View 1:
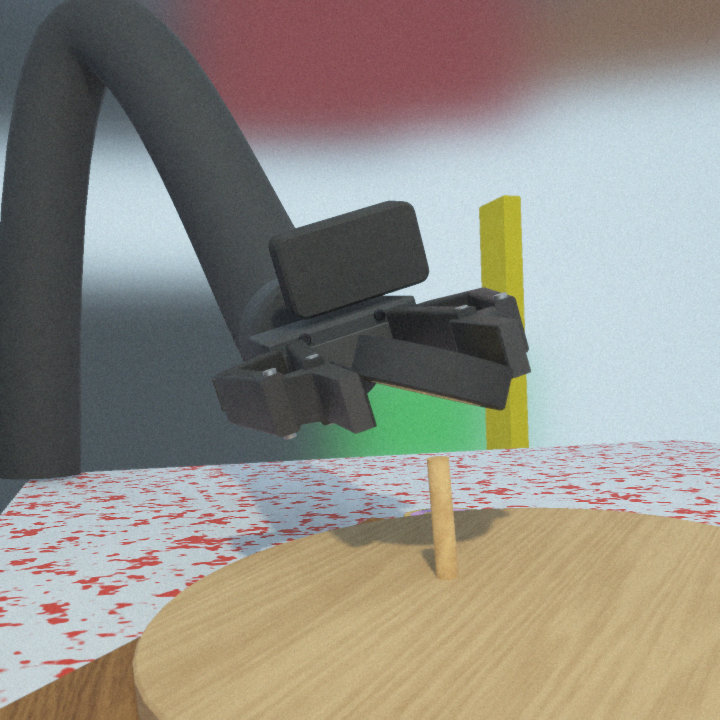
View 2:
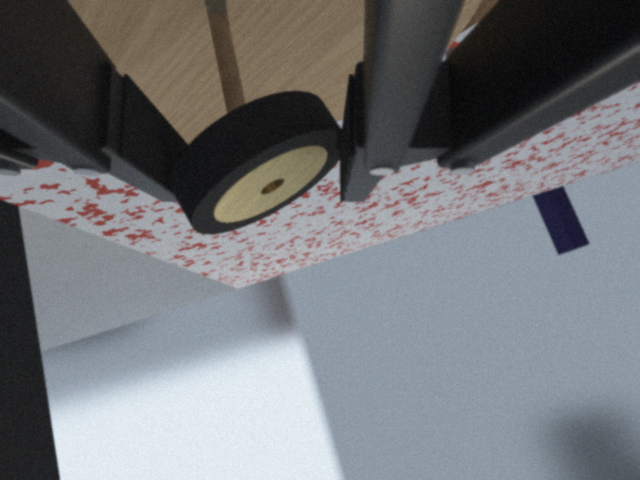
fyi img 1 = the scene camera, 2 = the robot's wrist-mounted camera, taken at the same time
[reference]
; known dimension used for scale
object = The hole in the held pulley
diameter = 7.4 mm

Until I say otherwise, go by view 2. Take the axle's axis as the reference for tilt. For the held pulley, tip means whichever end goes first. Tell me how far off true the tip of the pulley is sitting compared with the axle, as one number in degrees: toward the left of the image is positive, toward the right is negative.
19°
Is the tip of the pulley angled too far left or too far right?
Too far left
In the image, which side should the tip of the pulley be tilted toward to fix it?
Right
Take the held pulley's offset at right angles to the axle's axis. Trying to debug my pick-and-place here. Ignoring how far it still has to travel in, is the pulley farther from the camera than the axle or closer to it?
Closer
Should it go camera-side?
No.
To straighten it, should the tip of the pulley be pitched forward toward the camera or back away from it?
The tip should be pitched forward toward the camera.
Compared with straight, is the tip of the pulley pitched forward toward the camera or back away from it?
The tip is pitched back away from the camera.
